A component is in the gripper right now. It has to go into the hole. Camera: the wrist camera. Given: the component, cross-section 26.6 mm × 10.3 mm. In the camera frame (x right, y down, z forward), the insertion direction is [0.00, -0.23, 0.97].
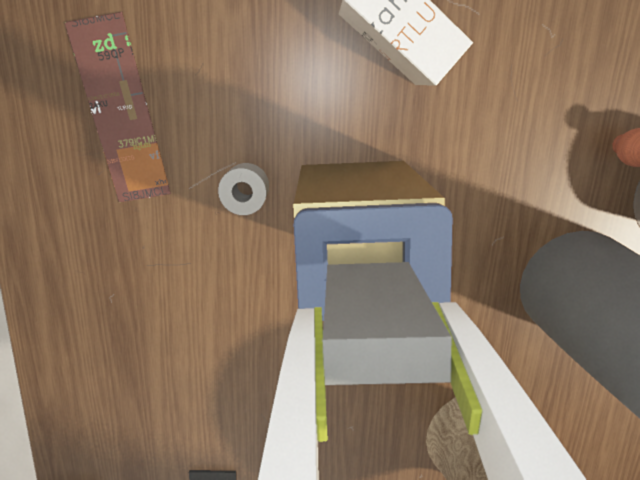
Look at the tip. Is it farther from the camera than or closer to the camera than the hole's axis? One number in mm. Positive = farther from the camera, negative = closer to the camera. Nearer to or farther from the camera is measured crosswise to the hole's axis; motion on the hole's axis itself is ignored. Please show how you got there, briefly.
Tip at (368, 278), hole at (366, 259)
Gap along the axis ≈ 12.1 mm
Pushed straight in, it lands at (364, 267)
Its miss has a component of 7.1 px farther from the camera
Scale that way ≈ 2.71 px/mm
Offset = 7.1 / 2.71 = 2.6 mm
Final answer: 2.6
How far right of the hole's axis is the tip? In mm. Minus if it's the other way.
-1.5
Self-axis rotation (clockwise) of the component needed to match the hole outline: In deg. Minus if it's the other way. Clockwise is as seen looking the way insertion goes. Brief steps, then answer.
Across its tip, its midline runs from (327, 279) to (408, 277)
Matched to the hole, that would run from (327, 279) to (408, 277)
So it's rolled about 0°
Final answer: 0
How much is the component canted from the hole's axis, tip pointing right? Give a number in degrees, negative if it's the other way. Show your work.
Tip at (368, 278)
50 mm back along its center line: (382, 343)
If it were straight, that would be at (389, 347)
The difference has a component of 5.2 px left
At about 4.4 px/mm, that's 5.2 / 4.4 = 1.2 mm
Its tail end leans asin(1.2 / 50) = 1° that way, so its tip points right
Final answer: 1
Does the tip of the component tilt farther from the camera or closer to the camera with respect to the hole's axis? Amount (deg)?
farther, 2°
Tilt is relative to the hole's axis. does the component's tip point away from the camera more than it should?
yes
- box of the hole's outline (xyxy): [327, 242, 405, 276]
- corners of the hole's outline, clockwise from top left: (327, 245), (405, 242), (405, 273), (328, 276)
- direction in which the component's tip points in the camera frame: [0.03, -0.22, 0.98]
